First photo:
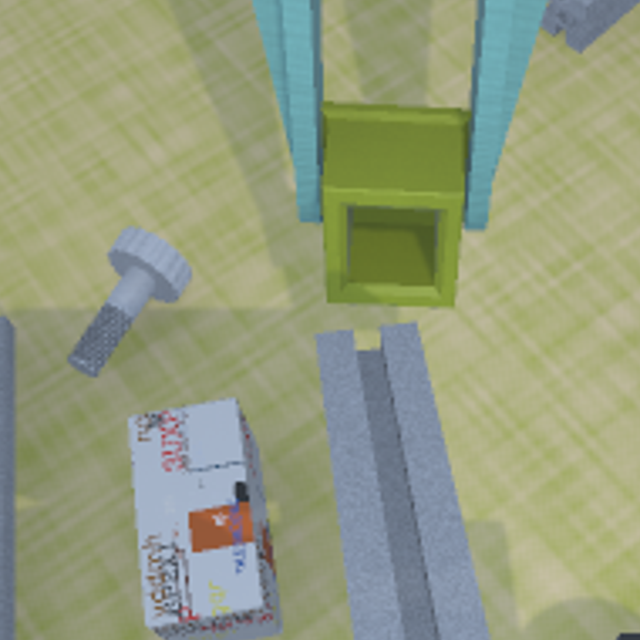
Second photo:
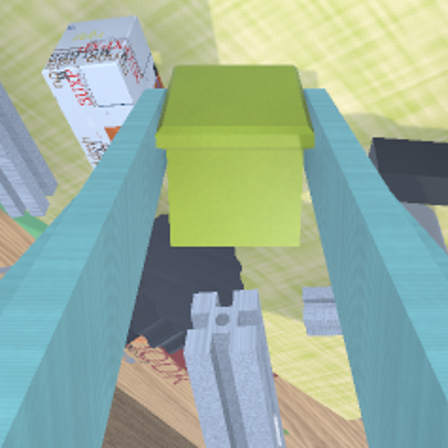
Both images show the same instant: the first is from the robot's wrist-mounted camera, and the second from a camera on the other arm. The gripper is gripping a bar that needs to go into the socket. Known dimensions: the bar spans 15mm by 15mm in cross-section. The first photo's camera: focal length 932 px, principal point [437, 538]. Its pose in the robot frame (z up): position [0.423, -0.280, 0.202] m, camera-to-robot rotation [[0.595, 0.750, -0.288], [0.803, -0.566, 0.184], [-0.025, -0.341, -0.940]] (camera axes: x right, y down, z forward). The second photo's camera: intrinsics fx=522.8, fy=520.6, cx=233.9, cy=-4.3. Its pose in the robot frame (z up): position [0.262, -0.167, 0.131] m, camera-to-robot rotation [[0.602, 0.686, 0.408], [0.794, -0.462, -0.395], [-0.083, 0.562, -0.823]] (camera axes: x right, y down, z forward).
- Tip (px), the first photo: [369, 366]
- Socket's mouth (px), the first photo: [391, 252]
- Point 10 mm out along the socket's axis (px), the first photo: [390, 289]
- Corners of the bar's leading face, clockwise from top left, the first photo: [314, 333], [416, 321], [419, 396], [325, 408]
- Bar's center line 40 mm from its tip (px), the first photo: [406, 577]
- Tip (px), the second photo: [222, 319]
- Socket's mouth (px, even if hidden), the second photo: [235, 204]
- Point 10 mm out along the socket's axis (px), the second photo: [235, 244]
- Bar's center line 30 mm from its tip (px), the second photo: [243, 419]
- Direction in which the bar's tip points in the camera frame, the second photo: [-0.15, -0.95, -0.27]
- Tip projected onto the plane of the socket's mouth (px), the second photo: [221, 207]
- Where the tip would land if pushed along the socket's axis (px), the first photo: [376, 248]
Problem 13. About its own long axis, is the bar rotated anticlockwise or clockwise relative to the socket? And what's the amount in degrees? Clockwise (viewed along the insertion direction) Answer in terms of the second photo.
Anticlockwise, 4°
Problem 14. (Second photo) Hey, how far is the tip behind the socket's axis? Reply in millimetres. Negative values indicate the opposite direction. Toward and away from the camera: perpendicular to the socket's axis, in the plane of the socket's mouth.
-0.6
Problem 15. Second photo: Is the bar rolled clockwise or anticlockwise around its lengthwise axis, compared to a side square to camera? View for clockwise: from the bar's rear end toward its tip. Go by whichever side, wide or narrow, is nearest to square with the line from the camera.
Anticlockwise
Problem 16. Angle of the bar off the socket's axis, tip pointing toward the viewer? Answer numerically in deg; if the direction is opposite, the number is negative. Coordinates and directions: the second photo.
-1
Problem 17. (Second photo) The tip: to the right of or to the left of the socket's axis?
Left
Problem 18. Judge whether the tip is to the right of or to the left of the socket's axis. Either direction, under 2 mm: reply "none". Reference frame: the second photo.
Left
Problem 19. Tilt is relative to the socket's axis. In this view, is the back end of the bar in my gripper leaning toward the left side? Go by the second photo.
No
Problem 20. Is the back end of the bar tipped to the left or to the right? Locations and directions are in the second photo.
right
